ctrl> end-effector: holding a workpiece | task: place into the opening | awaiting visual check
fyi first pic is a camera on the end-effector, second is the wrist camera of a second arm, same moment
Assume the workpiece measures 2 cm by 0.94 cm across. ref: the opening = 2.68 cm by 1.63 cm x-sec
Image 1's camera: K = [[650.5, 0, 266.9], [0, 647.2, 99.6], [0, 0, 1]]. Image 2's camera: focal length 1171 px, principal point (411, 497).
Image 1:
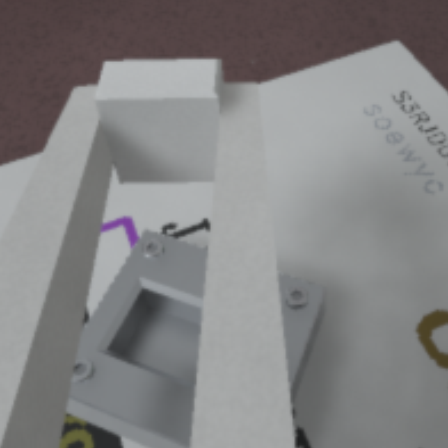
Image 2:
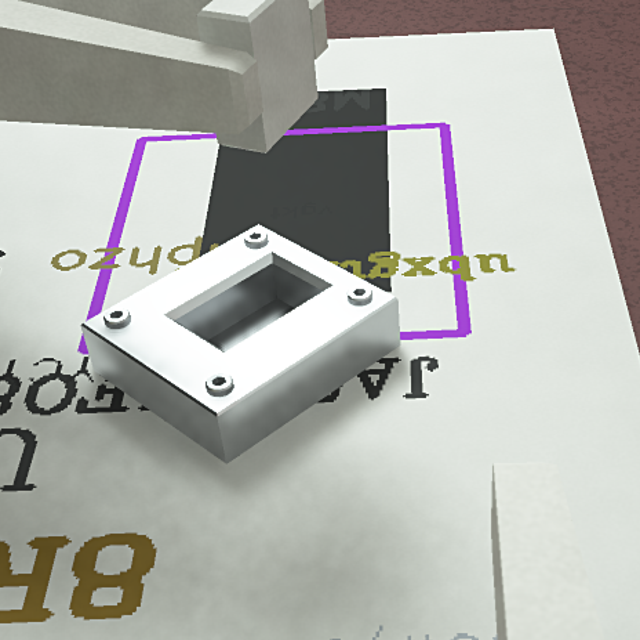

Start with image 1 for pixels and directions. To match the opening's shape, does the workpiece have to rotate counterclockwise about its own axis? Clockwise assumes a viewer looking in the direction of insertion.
no
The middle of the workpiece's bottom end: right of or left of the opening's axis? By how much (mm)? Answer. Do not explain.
right, 8 mm
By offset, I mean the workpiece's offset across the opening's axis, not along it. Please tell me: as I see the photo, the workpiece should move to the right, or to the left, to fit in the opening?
To the left
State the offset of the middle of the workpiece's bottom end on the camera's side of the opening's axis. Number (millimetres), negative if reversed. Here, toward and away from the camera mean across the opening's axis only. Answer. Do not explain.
-11
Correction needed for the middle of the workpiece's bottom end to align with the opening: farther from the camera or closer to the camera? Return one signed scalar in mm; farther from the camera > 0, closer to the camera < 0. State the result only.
-11
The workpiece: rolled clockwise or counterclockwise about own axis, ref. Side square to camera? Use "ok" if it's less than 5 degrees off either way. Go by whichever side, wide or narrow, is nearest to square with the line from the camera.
clockwise
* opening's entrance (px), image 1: (176, 333)
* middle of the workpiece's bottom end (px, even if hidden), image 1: (176, 165)
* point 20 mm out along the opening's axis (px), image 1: (164, 287)
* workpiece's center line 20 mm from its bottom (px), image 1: (161, 89)
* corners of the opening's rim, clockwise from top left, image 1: (141, 284), (246, 321), (216, 389), (105, 346)
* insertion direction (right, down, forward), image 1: [0.03, 0.72, 0.70]
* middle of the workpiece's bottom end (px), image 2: (269, 123)
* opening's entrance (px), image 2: (249, 299)
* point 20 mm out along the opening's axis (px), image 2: (235, 214)
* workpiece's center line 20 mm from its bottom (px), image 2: (254, 8)
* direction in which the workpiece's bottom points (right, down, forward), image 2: [0.04, 0.70, 0.71]
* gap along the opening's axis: 43 mm
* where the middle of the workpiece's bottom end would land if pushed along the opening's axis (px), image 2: (295, 323)
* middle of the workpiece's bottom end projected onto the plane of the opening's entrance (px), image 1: (199, 282)
